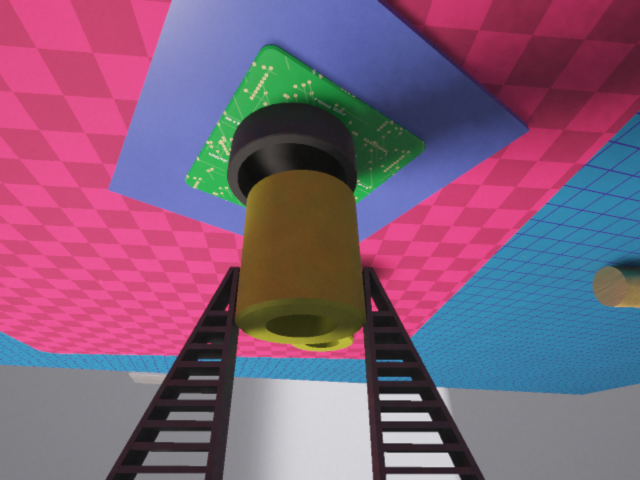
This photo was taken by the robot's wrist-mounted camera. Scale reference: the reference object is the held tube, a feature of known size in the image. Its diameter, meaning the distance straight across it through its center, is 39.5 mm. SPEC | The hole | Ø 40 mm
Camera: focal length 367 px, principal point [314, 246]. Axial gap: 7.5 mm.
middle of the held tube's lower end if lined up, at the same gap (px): [292, 200]
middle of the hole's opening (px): [292, 184]
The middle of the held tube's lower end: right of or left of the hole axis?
right
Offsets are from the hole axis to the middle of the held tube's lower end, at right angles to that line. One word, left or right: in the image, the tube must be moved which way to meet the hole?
left
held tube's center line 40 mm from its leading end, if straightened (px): [299, 310]
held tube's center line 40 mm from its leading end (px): [301, 311]
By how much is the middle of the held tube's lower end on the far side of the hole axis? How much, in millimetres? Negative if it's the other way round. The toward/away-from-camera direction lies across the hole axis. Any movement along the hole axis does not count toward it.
4
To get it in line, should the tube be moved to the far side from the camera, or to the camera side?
To the camera side, 4 mm.
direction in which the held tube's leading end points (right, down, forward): [-0.01, -0.86, 0.51]
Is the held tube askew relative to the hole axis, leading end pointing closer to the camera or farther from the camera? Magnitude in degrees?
0 degrees
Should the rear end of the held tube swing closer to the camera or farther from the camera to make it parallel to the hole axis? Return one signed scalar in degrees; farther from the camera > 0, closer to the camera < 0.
0
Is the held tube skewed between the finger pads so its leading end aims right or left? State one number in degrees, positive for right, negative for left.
-1
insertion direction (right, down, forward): [0.00, -0.86, 0.52]
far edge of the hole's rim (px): [292, 216]
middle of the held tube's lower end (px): [301, 207]
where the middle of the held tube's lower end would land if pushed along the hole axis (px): [301, 191]
